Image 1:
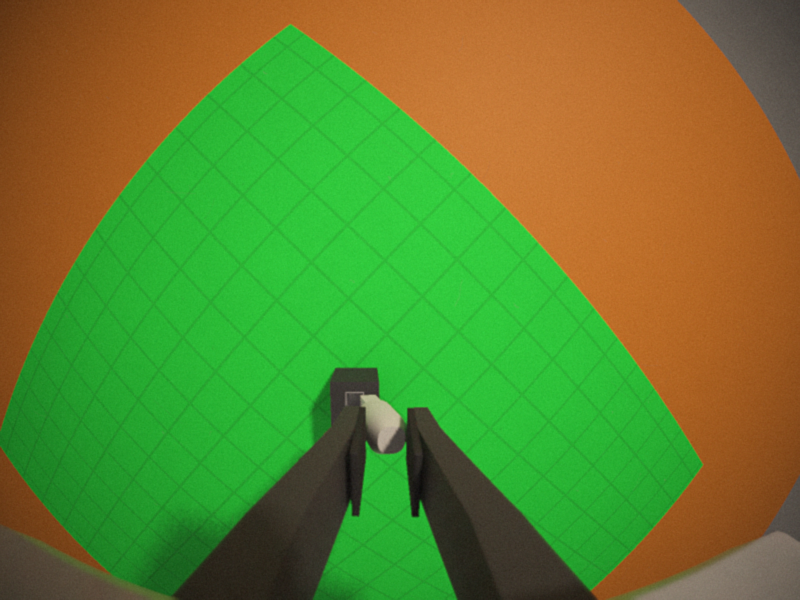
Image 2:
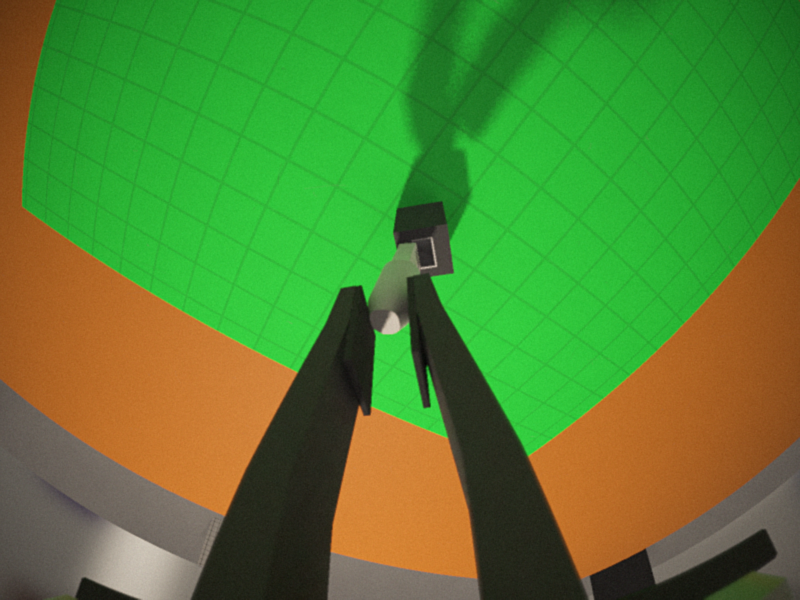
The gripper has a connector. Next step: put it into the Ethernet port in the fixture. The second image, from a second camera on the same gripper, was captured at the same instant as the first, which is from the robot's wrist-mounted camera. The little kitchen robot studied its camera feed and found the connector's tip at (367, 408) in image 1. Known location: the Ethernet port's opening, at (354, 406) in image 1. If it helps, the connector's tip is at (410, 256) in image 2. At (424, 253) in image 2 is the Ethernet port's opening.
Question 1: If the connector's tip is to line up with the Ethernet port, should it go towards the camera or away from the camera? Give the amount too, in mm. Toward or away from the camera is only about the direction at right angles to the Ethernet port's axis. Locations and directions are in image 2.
0.5 mm towards
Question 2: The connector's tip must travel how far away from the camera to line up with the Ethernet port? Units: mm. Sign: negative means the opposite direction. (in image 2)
-0.5
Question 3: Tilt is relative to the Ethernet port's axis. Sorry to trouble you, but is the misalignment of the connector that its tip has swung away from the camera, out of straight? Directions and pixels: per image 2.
No
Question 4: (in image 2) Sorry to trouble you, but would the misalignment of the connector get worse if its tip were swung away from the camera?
No
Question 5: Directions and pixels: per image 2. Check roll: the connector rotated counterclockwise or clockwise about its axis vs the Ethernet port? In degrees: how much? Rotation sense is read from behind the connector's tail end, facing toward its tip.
0.5° clockwise
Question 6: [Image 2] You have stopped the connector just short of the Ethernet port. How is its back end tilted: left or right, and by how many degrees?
Left, 10.3°
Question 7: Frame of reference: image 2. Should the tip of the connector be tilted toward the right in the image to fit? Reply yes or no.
no
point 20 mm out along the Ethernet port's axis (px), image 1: (353, 422)
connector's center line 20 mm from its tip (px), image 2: (399, 284)
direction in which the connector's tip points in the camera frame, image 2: [0.22, -0.60, 0.77]
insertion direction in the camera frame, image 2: [0.04, -0.55, 0.84]
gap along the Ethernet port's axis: 1.2 mm
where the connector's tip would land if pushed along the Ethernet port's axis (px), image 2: (410, 254)
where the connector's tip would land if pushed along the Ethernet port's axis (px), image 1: (367, 407)
